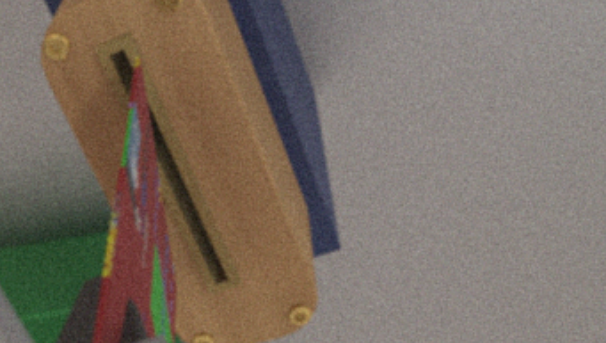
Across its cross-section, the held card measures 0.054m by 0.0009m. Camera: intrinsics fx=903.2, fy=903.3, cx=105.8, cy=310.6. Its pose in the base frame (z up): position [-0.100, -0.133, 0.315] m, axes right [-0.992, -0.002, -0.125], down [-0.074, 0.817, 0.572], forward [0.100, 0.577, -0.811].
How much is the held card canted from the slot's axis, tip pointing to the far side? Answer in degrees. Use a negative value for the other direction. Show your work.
If it were straight, the held card would be seen about 27° from end-on
It's seen about 30° from end-on
Its rear end leans 30 - 27 = 3° to the far side, so its tip points to the near side
=> -3

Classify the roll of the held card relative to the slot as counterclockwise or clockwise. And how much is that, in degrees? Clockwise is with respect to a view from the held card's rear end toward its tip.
Clockwise, 16°

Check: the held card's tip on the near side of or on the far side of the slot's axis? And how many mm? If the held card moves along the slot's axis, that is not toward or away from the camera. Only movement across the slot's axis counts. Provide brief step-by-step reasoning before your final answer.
Tip at (158, 182), slot at (173, 175)
Gap along the axis ≈ 1.7 mm
Pushed straight in, it lands at (158, 178)
Its miss has a component of 4.8 px to the far side
Scale that way ≈ 4.36 px/mm
Offset = 4.8 / 4.36 = 1.1 mm
=> Far side, 1.1 mm

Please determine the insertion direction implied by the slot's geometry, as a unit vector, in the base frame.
[0.00, 0.00, -1.00]

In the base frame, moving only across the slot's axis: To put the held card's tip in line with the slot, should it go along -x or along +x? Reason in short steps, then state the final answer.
Move right ≈ 2.9 mm, along [-0.99, 0.10, 0.00]
Move to the far side ≈ -1.1 mm, along [0.10, 0.99, 0.00]
x: 2.9 × -0.99 + -1.1 × 0.1 = -3.0 mm
=> -x

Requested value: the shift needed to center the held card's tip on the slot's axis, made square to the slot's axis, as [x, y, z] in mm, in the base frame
[-3.0, -0.8, 0.0]

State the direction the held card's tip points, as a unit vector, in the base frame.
[0.04, -0.04, -1.00]

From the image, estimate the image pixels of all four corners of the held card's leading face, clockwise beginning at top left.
(137, 64), (141, 63), (175, 282), (171, 282)

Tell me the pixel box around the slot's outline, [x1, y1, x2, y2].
[109, 49, 228, 284]

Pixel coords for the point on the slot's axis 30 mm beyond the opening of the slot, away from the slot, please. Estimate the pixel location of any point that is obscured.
(162, 250)

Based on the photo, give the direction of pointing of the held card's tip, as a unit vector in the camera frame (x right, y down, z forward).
[0.08, -0.61, 0.79]

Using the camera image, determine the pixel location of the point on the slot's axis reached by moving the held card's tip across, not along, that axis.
(172, 179)
